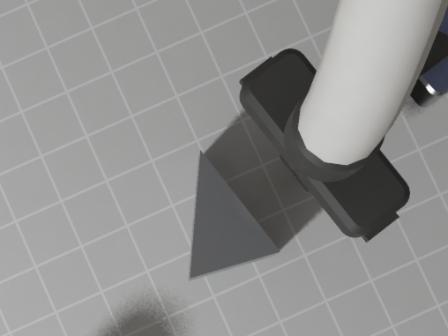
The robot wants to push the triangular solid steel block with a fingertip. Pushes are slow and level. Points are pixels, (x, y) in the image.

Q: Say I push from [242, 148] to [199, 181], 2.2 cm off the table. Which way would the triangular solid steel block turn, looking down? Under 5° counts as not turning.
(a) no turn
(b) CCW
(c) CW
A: b
